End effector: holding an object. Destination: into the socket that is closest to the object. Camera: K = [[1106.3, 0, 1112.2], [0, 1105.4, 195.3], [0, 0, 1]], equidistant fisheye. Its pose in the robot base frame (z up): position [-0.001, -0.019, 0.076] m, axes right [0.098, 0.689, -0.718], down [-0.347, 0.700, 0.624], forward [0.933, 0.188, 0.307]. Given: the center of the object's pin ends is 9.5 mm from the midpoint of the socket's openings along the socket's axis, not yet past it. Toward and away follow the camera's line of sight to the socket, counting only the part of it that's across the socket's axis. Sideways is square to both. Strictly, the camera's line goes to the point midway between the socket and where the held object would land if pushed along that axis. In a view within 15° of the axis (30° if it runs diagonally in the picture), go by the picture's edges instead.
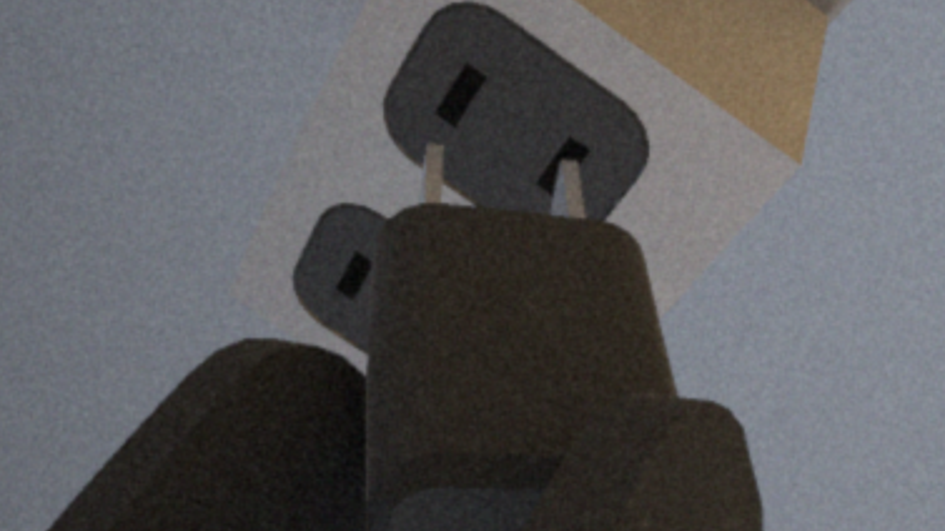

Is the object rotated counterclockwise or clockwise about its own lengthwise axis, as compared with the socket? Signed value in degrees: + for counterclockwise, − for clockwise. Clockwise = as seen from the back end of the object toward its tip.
20
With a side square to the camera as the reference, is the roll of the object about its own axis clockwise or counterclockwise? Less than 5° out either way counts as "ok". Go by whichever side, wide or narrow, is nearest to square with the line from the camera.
Clockwise
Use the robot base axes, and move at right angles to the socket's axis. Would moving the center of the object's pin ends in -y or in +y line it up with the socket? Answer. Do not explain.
-y
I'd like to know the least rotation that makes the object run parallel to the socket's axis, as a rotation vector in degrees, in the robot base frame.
[3, 9, 17]
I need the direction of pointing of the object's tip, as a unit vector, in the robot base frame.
[0.79, -0.59, 0.17]
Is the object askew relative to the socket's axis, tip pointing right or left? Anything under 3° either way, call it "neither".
Left
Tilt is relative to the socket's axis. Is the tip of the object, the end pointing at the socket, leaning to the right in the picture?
No
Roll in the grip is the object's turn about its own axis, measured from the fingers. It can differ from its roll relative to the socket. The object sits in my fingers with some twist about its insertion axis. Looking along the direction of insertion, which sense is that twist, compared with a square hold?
Clockwise
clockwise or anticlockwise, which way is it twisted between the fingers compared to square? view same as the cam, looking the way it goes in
clockwise
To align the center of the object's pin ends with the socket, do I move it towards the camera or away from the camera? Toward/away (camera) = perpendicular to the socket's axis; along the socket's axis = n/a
Away
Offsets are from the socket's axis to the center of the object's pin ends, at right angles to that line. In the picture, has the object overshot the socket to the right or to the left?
It has overshot to the right.
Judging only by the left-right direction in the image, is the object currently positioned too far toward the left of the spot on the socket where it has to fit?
No
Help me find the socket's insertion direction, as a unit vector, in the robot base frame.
[0.94, -0.34, 0.00]
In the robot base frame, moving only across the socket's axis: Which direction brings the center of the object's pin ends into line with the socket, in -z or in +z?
+z
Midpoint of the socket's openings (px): (511, 131)
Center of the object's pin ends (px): (497, 179)
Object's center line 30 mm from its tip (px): (516, 423)
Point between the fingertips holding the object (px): (521, 434)
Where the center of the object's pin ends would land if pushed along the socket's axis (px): (527, 125)
